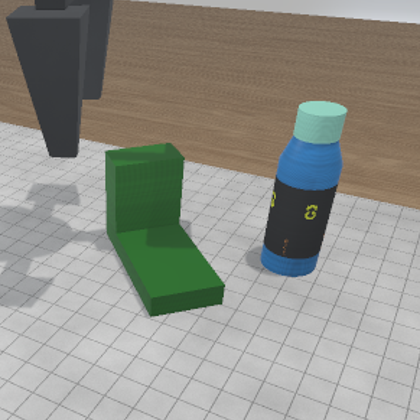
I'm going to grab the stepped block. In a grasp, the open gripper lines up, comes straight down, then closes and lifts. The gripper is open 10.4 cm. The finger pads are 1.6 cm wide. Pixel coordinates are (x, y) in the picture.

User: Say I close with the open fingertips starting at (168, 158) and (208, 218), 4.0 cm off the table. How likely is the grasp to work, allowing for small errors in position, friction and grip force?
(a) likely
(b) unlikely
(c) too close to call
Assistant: c
